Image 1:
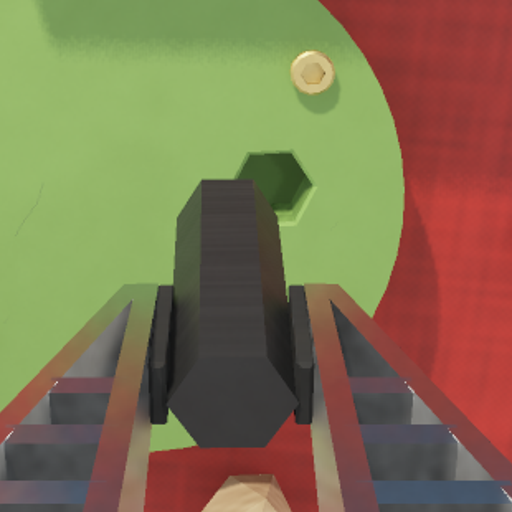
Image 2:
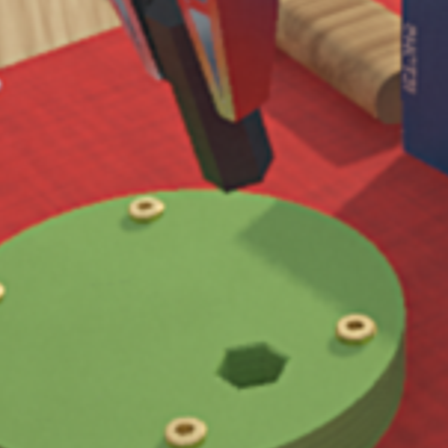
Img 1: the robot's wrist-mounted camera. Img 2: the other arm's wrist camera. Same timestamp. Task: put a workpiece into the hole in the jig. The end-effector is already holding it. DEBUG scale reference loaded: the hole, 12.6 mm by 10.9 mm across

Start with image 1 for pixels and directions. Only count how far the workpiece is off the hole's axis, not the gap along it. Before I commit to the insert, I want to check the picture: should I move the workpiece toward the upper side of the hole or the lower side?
Move it toward the lower side in the picture.

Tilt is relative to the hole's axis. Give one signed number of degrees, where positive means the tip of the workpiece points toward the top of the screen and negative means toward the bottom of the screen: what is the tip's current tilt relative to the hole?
14

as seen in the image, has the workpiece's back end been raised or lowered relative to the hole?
it's been lowered.

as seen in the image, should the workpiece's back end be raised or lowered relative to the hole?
it should be raised.

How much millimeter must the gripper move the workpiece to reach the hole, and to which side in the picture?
6.7 mm to the right

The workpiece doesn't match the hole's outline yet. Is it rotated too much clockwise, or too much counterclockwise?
It's rotated too much clockwise.
